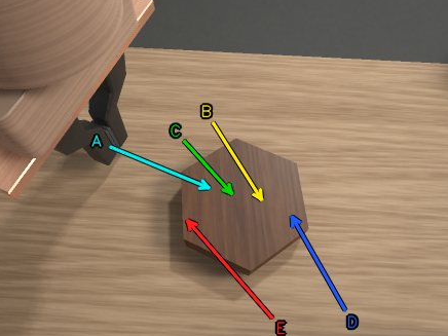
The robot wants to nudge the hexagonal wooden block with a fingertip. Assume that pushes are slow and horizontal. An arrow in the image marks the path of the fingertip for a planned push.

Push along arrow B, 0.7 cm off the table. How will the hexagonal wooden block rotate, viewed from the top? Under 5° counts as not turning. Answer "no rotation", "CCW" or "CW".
CW
